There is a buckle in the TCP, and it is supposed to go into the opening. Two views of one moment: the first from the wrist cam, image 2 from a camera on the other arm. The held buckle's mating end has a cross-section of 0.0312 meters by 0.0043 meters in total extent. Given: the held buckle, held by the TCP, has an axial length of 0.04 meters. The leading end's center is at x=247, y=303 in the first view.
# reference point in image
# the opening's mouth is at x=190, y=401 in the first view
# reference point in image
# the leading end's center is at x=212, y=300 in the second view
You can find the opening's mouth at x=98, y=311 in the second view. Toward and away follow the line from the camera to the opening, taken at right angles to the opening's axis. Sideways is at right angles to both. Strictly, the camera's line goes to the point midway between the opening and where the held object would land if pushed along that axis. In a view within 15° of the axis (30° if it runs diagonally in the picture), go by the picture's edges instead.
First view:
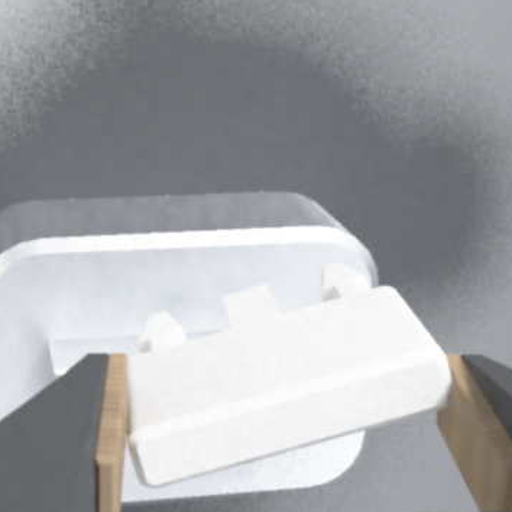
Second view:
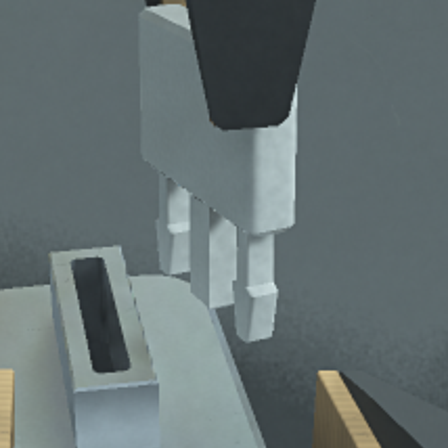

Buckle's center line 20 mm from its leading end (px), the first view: x=267, y=355
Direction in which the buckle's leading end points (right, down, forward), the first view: [-0.07, -0.27, 0.96]
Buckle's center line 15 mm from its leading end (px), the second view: x=212, y=204
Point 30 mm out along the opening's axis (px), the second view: x=89, y=130
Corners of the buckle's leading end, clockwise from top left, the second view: x=159, y=268, x=184, y=263, x=273, y=336, x=245, y=342
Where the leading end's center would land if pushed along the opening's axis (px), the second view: x=212, y=325
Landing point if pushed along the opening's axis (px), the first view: x=240, y=293
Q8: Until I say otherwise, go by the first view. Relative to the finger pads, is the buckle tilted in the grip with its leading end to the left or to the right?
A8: Left
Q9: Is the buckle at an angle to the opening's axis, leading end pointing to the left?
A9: No
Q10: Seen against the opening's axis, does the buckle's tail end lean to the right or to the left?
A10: Left
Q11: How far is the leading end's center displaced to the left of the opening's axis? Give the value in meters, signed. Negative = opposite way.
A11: -0.0138
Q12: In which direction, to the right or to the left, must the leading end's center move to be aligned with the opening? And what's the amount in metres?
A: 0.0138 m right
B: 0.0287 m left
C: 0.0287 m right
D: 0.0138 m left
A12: D
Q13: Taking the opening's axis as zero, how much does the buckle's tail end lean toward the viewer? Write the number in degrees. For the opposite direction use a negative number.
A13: 4.3
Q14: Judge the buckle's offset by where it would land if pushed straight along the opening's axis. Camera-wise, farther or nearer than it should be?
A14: Nearer
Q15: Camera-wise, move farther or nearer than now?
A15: Farther
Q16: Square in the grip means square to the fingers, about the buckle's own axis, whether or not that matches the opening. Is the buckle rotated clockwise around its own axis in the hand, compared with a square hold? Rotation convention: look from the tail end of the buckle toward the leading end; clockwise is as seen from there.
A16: No
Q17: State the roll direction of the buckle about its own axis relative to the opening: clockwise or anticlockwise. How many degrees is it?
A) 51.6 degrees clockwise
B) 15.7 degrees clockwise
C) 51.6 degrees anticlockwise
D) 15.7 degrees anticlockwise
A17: D
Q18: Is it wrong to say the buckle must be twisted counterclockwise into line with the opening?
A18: Yes
